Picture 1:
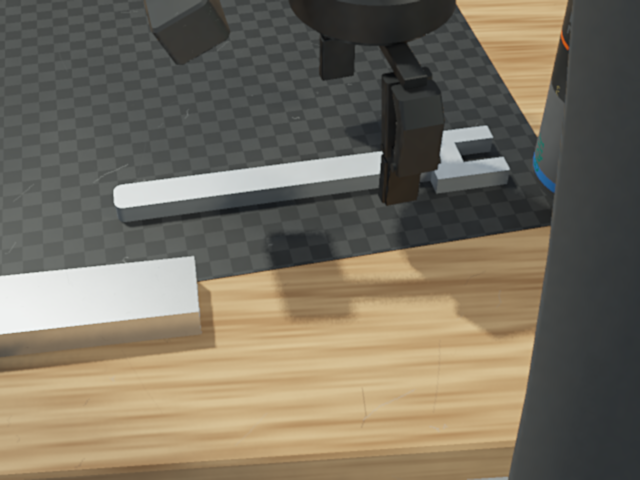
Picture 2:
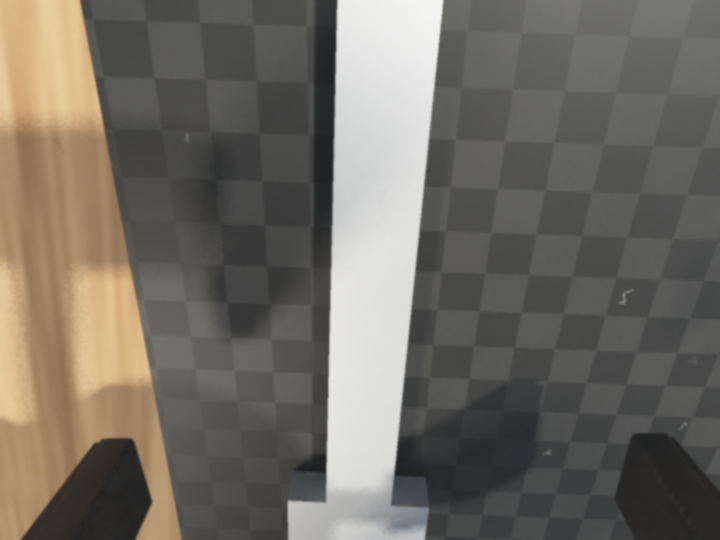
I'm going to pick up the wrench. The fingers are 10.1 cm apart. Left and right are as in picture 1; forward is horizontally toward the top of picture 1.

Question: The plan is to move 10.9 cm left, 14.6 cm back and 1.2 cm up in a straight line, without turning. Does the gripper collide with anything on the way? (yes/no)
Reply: no
